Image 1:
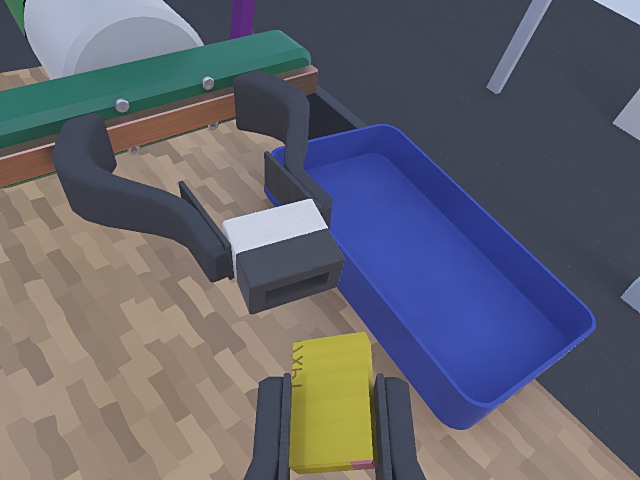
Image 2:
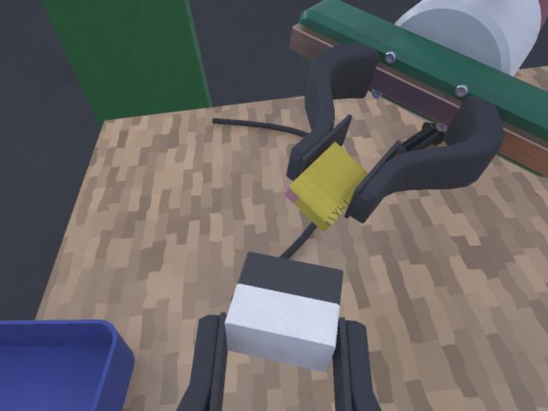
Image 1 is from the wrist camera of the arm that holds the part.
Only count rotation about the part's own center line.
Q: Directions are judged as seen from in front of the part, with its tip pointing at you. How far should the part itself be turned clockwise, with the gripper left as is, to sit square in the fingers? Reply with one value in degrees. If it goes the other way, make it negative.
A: -18

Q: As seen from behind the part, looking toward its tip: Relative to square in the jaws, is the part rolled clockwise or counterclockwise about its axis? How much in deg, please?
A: 18° counterclockwise

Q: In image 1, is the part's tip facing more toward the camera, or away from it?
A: away

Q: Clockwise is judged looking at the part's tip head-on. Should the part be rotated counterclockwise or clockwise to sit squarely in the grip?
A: counterclockwise
